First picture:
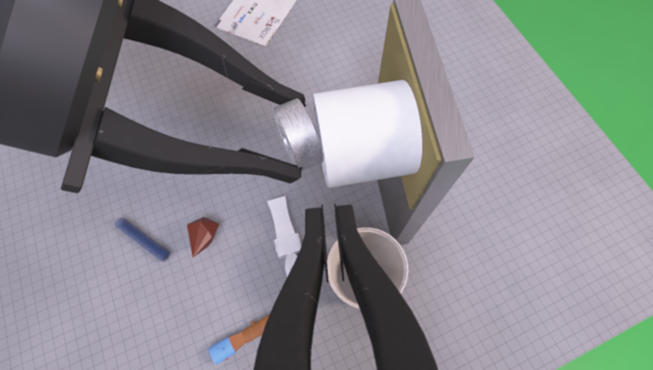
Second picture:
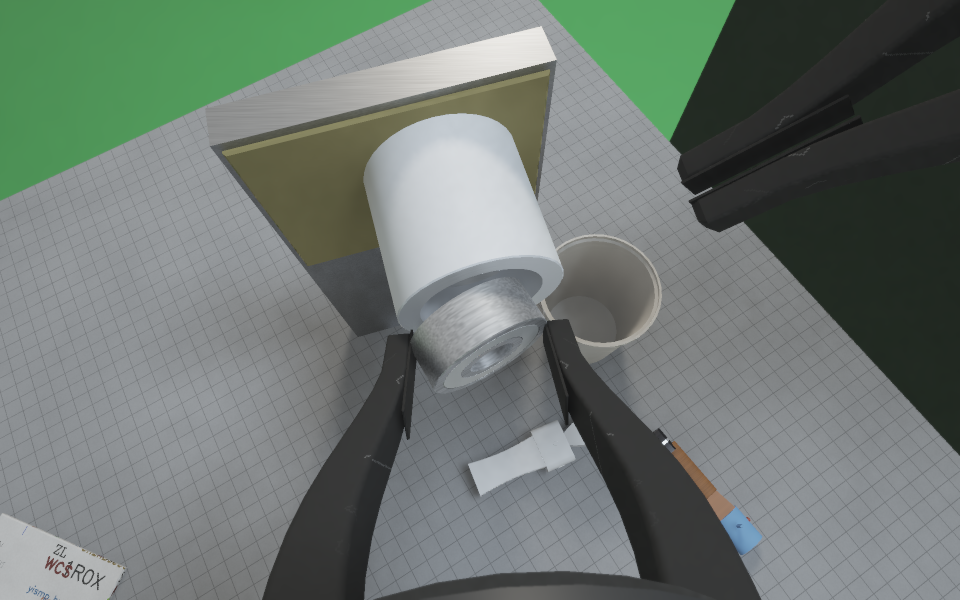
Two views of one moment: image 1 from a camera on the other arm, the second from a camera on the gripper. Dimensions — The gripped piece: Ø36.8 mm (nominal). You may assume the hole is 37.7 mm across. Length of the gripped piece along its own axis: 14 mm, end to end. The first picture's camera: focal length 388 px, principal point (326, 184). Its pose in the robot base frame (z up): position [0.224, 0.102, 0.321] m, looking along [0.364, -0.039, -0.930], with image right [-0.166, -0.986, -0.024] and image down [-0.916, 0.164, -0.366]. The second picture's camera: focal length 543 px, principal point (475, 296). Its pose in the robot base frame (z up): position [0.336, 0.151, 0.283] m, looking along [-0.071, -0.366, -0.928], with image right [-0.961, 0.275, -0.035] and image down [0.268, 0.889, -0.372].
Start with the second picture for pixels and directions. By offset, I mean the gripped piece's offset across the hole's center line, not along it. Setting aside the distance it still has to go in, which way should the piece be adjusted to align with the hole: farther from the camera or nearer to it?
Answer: Farther

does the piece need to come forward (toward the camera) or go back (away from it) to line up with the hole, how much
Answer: back, 3.2 mm

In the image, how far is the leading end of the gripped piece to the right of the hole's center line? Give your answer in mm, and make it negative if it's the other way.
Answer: -5.7

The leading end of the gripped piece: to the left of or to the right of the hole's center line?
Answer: left

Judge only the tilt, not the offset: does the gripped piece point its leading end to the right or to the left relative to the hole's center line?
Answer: left

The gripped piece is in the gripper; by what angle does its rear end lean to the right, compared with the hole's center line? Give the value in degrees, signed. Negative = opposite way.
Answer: 14
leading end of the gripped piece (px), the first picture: (309, 131)
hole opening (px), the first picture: (319, 141)
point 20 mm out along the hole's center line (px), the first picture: (283, 147)
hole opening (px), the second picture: (481, 300)
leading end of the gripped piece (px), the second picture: (466, 317)
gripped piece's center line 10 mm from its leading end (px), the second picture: (484, 345)
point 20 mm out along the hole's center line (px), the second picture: (501, 363)
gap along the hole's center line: 4.7 mm
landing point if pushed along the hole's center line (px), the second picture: (462, 302)
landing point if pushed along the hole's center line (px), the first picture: (318, 129)

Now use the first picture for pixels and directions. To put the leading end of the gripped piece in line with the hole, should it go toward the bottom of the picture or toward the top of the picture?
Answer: down

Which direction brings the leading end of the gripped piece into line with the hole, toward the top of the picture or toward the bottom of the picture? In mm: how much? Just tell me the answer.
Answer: down, 6.5 mm

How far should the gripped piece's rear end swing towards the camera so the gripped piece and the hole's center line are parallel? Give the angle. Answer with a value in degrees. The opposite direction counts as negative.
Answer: -7

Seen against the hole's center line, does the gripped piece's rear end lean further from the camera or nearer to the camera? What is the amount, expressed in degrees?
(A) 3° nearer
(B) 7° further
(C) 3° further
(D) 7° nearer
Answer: D
